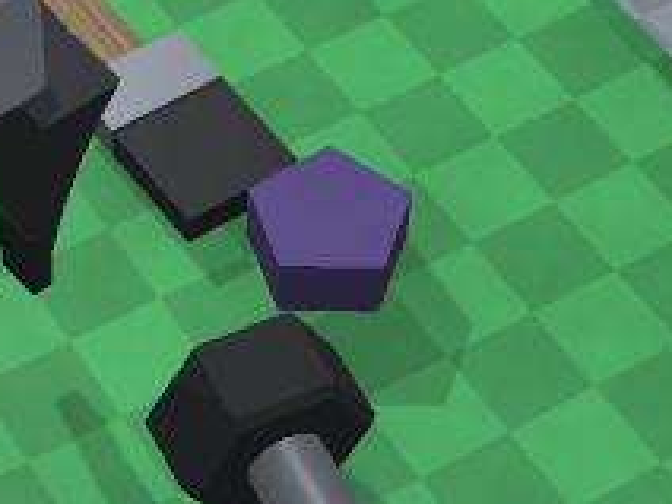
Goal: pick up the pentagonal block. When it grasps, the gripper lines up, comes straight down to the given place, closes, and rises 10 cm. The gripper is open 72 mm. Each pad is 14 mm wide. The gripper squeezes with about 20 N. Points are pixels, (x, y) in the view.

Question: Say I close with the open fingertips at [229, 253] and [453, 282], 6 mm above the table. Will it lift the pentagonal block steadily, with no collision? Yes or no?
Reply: Yes
